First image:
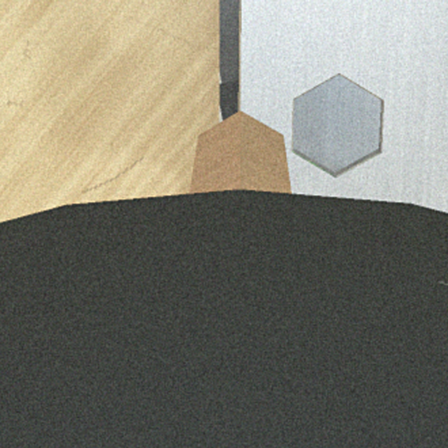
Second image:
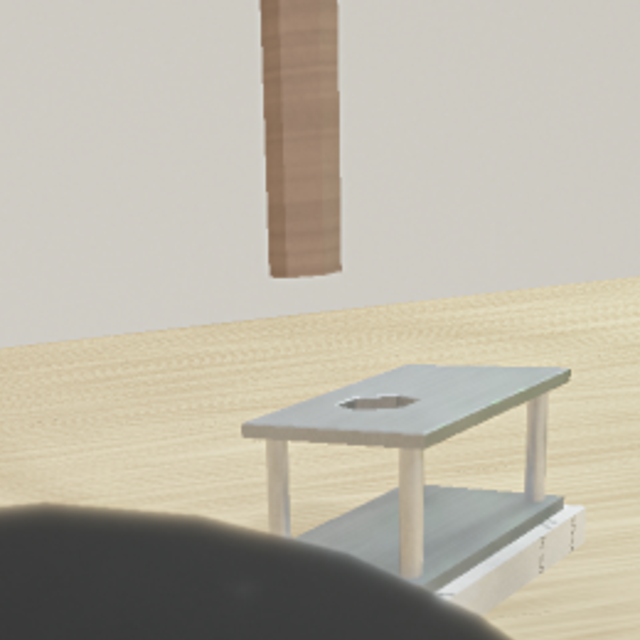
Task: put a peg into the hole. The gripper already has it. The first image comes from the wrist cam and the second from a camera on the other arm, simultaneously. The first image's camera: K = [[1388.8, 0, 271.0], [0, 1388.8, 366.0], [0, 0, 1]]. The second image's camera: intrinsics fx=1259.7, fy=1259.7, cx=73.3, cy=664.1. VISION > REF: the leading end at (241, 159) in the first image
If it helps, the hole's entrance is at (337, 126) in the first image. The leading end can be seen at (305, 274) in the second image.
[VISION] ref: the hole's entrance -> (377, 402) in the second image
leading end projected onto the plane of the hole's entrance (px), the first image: (241, 126)
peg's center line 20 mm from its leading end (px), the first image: (240, 187)
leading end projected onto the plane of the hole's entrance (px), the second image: (308, 399)
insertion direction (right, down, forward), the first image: [-0.02, -0.35, 0.94]

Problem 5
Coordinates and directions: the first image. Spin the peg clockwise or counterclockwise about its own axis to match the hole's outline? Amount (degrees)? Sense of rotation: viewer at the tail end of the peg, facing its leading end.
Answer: clockwise, 1°
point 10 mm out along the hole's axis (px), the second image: (377, 357)
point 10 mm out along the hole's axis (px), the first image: (341, 136)
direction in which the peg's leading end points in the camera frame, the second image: [0.09, 0.93, 0.36]

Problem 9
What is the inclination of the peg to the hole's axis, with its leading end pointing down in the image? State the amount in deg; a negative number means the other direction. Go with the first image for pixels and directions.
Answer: 0

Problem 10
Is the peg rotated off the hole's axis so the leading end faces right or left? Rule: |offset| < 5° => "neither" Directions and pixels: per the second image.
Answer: neither

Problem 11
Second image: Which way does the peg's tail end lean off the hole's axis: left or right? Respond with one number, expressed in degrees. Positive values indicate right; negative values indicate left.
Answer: 0

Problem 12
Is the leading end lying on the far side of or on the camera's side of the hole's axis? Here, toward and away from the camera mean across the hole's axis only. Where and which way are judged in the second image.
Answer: far side

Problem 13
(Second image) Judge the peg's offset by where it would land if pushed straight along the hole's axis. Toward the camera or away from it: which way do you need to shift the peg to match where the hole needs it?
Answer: Toward
